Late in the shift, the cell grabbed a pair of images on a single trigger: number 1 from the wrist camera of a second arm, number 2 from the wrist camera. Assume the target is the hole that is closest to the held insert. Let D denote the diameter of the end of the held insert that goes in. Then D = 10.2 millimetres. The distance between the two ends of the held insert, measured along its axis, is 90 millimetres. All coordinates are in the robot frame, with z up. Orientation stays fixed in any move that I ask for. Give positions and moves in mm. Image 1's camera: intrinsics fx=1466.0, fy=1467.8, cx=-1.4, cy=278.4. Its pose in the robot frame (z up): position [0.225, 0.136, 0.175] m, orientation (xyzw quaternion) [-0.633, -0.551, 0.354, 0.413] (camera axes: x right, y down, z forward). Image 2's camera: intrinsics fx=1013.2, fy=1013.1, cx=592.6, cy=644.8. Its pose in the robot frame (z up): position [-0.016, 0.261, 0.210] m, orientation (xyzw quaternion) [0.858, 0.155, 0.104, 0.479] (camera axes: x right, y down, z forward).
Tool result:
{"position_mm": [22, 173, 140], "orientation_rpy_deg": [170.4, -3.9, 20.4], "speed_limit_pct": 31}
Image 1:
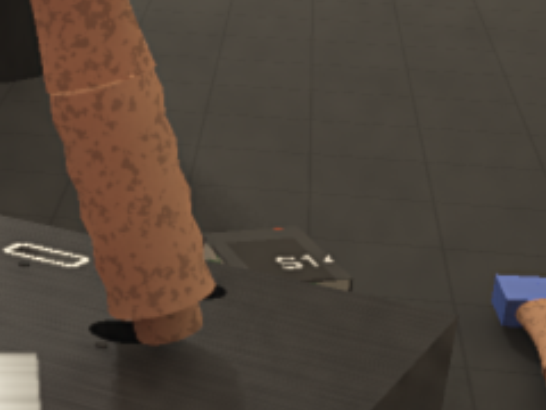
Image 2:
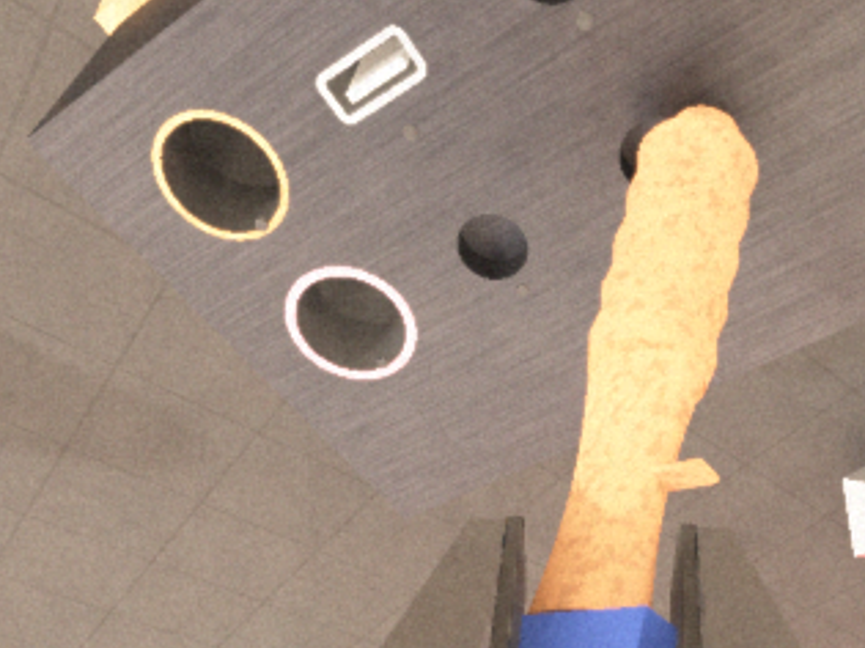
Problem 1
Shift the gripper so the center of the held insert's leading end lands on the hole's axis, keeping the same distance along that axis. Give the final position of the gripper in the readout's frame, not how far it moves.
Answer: [18, 167, 140]
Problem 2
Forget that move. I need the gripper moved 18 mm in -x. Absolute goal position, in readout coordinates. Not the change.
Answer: [4, 173, 140]
